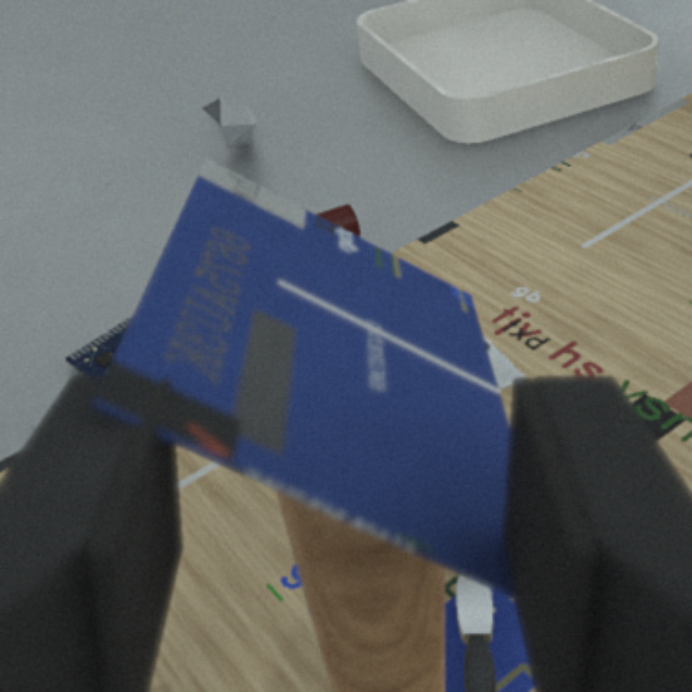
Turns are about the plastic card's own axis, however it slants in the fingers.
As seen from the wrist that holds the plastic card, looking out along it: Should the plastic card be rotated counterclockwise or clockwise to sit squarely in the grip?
counterclockwise
